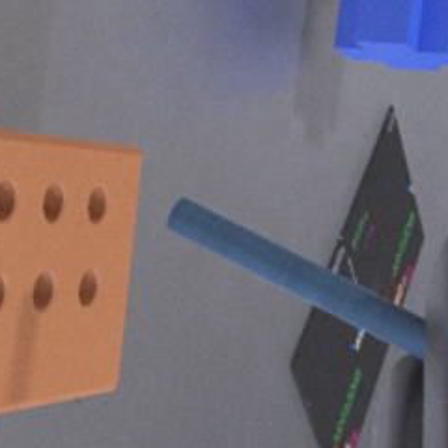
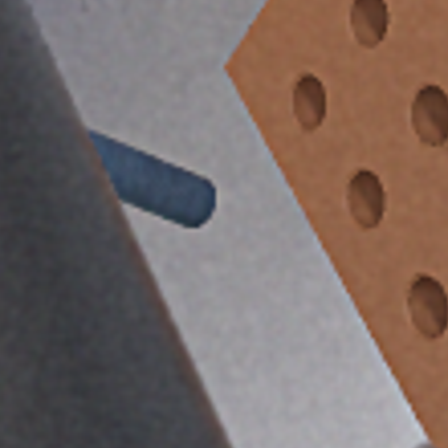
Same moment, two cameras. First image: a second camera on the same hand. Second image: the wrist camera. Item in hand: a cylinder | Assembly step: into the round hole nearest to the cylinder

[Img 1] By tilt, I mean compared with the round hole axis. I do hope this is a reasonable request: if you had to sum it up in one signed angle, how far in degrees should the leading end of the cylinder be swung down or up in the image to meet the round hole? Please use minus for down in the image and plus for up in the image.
-21°

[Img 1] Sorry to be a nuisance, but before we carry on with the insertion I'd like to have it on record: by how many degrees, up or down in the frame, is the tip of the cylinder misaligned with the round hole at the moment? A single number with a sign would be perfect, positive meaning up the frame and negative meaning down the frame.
+21°

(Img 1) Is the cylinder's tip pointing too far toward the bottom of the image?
No

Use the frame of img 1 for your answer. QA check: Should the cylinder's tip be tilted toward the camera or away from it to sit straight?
The tip should be tilted 6° away from the camera.

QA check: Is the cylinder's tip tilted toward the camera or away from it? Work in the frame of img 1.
The tip is tilted 6° toward the camera.
